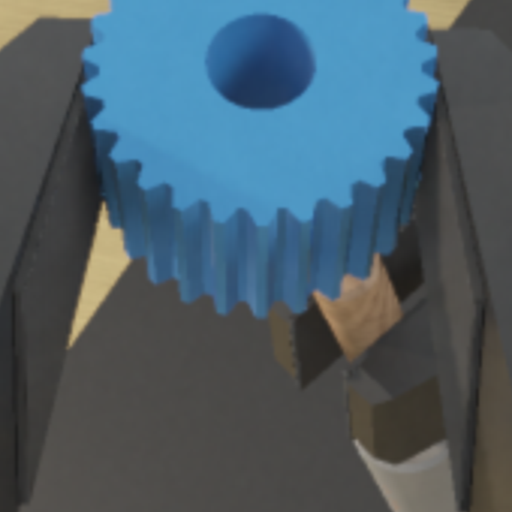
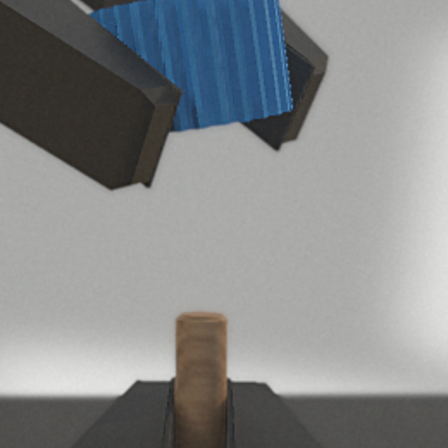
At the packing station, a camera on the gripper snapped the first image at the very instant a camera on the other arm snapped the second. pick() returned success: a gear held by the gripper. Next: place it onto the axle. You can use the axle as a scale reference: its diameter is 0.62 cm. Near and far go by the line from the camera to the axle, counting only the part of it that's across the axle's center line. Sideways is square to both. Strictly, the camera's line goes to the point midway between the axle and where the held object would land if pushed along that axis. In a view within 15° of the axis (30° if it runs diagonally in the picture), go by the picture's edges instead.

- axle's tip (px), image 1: [341, 262]
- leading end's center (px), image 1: [259, 163]
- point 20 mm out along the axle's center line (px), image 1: [289, 148]
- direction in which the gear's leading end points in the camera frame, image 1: [-0.04, 0.60, 0.80]
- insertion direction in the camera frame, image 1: [0.19, 0.60, 0.78]
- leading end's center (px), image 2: [199, 122]
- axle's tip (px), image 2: [201, 313]
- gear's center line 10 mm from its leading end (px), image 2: [186, 35]
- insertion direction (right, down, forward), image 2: [-0.01, 1.00, 0.07]
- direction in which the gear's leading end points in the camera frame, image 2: [0.15, 0.96, 0.23]
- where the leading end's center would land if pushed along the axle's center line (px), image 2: [197, 311]
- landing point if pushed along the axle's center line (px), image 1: [322, 290]

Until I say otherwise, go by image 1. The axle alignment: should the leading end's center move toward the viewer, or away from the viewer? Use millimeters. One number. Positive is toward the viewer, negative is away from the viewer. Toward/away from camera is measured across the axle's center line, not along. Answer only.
-1.4

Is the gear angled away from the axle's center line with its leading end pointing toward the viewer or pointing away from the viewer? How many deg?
away, 5.7 degrees

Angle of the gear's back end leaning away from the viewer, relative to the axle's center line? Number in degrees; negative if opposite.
-5.7

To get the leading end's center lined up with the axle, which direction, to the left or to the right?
right

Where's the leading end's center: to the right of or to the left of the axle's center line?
left

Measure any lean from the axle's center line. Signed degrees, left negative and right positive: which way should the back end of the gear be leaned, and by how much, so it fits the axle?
-12.1°

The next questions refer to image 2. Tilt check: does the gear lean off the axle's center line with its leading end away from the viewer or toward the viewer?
away

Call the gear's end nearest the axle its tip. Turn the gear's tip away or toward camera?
toward
